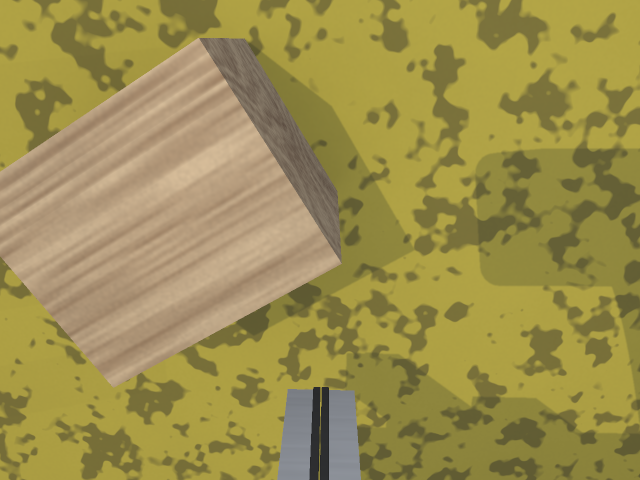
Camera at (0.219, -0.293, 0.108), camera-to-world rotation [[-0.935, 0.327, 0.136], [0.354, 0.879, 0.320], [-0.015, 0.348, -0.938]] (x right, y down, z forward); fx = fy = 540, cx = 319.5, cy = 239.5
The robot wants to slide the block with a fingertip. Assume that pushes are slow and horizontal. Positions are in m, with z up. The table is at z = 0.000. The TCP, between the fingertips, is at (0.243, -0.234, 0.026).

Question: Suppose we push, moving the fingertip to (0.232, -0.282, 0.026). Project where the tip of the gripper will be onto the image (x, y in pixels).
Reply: (275, 145)

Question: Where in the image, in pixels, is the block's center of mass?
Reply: (185, 195)

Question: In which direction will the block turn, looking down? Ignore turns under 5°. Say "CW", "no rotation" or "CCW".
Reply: CCW

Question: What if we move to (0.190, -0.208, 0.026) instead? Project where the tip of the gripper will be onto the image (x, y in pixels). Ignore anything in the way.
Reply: (634, 434)

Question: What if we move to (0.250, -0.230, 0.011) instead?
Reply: (296, 388)

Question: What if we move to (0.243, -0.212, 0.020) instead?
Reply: (358, 472)
